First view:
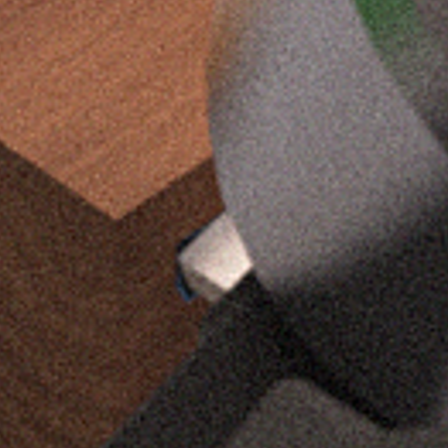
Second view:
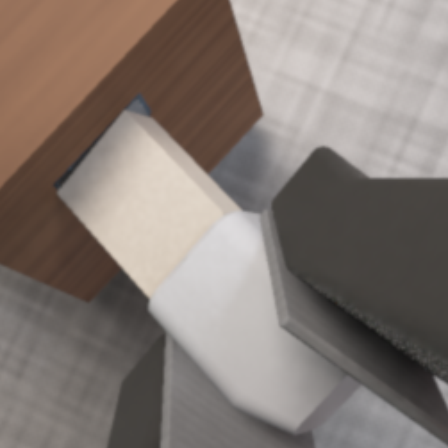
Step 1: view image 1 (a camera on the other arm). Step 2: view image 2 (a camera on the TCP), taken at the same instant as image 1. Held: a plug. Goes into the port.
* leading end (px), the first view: (220, 250)
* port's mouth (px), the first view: (213, 251)
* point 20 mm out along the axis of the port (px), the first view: (327, 327)
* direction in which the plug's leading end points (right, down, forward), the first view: [-0.59, -0.48, 0.64]
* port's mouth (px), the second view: (107, 151)
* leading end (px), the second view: (113, 156)
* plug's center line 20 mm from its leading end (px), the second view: (223, 275)
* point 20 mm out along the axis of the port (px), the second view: (231, 264)
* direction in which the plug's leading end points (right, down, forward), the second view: [-0.63, -0.67, 0.39]
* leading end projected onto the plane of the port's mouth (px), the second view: (106, 149)
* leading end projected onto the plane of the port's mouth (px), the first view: (214, 245)
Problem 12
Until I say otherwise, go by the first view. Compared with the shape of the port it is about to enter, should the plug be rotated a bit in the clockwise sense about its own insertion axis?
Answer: Yes
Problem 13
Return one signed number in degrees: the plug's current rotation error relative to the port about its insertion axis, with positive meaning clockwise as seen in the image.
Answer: -17.1
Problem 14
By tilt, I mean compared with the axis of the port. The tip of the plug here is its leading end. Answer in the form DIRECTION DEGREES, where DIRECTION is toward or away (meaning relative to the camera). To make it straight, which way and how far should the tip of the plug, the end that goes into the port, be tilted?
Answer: toward 9.9
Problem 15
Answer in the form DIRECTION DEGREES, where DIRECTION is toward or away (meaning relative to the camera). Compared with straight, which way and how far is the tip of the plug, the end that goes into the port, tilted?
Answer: away 9.9
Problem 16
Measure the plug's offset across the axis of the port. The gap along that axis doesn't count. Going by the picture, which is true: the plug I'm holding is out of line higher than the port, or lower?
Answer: higher
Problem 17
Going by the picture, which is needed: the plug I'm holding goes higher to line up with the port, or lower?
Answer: lower
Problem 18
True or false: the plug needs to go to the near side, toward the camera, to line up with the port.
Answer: False
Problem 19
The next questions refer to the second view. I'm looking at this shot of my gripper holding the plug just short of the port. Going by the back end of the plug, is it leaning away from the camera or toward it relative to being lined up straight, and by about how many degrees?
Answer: Toward the camera, 9.1°
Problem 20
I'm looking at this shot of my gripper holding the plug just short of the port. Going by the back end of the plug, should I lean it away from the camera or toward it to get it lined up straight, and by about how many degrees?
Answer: Away from the camera, 9.1°
